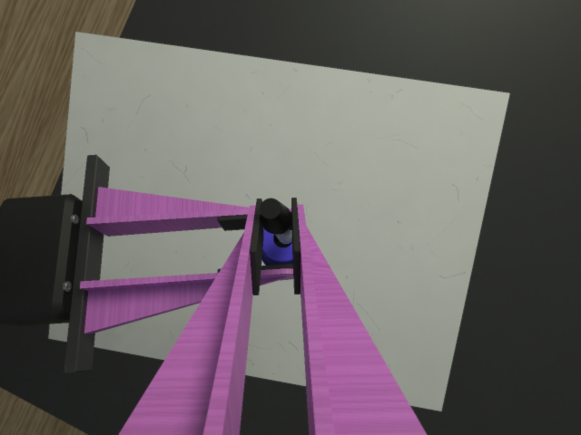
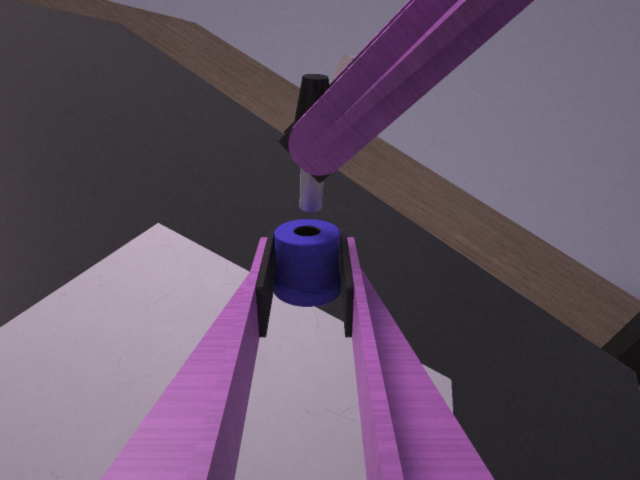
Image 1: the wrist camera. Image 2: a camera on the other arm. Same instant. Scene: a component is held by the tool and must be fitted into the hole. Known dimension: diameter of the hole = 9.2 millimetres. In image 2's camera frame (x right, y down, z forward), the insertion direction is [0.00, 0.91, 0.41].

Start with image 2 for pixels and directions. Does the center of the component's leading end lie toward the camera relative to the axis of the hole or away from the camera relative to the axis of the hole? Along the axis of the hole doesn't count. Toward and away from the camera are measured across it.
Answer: Away

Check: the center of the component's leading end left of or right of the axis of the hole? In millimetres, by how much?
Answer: Right, 1.4 mm

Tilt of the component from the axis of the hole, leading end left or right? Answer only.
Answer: Left

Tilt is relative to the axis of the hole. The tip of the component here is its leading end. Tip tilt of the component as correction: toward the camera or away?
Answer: As correction, the tip should be tilted 7.4° toward the camera.

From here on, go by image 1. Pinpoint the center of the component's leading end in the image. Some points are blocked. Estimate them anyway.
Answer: [286, 235]

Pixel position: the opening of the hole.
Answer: [283, 238]

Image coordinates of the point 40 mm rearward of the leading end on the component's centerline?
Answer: [272, 211]

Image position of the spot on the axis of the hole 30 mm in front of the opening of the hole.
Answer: [282, 218]

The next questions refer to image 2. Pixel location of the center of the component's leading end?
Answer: [310, 207]

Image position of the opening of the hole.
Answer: [307, 230]

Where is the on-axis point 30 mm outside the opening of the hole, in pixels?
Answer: [306, 147]

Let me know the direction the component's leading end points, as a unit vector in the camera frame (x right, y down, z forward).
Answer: [-0.04, 0.85, 0.53]

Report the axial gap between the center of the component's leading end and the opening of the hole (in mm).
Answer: 8.4 mm

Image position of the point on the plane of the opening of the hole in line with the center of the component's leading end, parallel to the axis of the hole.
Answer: [311, 229]

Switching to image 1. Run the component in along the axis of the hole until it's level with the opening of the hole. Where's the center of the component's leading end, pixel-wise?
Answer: [286, 240]

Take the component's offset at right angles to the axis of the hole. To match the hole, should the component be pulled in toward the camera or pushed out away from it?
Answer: Pushed out

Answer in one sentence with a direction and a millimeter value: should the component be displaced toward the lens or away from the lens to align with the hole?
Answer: It should be displaced 1.3 mm away from the lens.
